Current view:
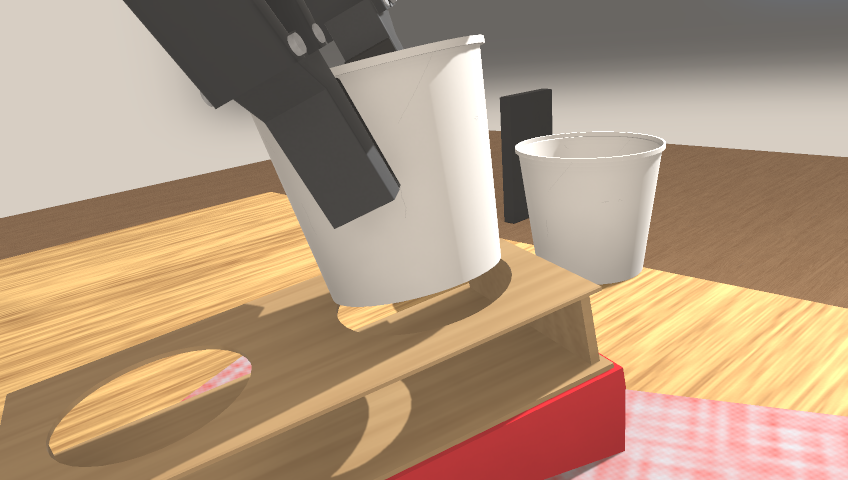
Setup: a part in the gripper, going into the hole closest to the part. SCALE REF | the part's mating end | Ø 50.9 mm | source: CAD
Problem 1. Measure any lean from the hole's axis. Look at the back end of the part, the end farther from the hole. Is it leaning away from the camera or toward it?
Away

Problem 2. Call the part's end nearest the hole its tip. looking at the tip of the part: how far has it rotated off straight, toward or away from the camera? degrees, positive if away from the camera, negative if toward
-10°

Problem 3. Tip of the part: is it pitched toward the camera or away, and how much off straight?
Toward, 10°

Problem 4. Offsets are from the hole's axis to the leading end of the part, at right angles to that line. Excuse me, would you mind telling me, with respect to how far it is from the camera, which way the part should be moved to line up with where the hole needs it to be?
Farther from the camera

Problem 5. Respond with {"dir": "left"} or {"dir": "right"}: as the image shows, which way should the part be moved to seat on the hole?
{"dir": "right"}
